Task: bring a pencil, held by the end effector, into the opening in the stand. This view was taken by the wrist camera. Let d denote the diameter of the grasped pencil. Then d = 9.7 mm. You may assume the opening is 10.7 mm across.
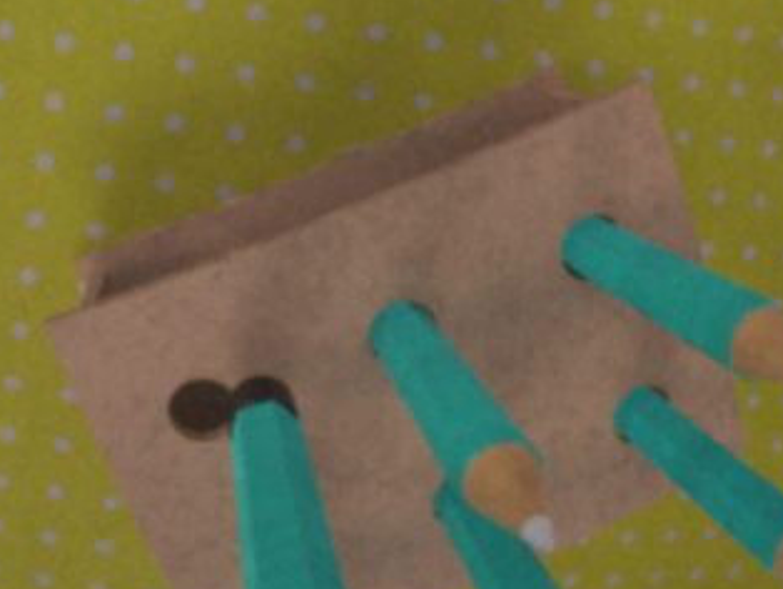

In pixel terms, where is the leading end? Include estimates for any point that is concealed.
[260, 403]

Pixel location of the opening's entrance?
[203, 410]

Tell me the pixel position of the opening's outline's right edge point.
[238, 407]

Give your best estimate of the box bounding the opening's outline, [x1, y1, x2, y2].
[167, 378, 238, 441]

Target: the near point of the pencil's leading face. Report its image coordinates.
[258, 379]

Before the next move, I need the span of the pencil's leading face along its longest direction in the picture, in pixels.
54 px

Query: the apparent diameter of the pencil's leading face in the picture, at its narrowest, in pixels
48 px

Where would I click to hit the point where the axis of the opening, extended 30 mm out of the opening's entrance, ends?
[205, 505]

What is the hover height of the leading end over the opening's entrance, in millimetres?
6.3 mm

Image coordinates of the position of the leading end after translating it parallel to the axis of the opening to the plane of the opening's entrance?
[257, 387]

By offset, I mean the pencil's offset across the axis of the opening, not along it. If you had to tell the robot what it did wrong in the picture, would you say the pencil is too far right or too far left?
I'd say it's too far right.

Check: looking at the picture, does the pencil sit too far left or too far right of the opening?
Too far right

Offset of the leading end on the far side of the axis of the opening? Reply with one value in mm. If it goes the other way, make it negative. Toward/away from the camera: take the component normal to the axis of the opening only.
-3.0
